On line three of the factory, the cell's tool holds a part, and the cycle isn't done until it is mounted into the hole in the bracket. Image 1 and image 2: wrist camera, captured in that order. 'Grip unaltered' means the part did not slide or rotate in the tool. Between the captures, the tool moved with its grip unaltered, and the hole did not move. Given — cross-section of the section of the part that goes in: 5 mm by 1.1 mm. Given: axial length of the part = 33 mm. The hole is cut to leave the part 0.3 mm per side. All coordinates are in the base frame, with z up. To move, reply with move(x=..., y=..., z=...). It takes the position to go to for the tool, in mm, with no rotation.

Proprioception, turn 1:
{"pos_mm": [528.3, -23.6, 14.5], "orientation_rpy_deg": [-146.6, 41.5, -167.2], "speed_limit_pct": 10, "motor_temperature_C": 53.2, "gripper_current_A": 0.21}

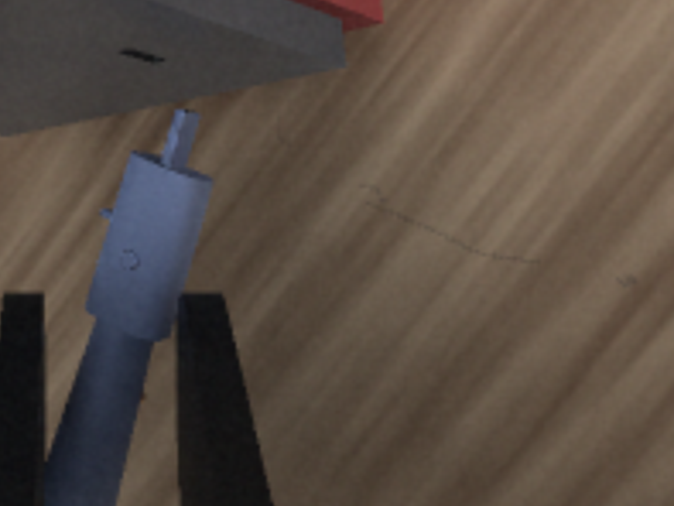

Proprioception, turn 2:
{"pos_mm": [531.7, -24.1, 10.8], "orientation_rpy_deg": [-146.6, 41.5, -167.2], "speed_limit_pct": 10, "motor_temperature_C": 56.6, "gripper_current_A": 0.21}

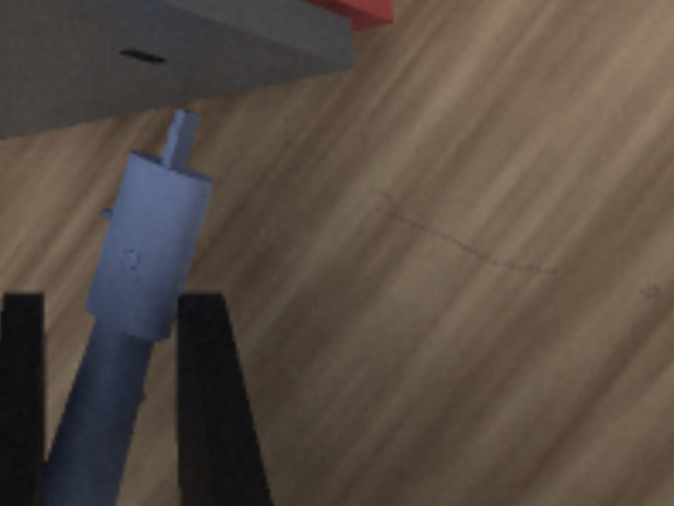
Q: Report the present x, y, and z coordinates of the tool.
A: [531.7, -24.1, 10.8]
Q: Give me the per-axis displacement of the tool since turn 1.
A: [3.4, -0.5, -3.7]
